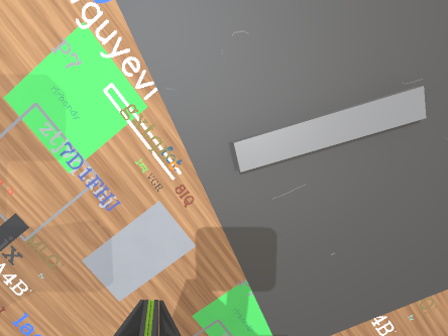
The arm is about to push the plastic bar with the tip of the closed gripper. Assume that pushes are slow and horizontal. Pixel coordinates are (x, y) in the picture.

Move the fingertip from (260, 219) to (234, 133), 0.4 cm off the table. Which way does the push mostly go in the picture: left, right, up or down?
up

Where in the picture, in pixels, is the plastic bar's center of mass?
(325, 130)

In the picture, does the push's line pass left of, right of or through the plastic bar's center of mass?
Left of it

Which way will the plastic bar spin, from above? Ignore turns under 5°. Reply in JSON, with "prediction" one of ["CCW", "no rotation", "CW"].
{"prediction": "CW"}
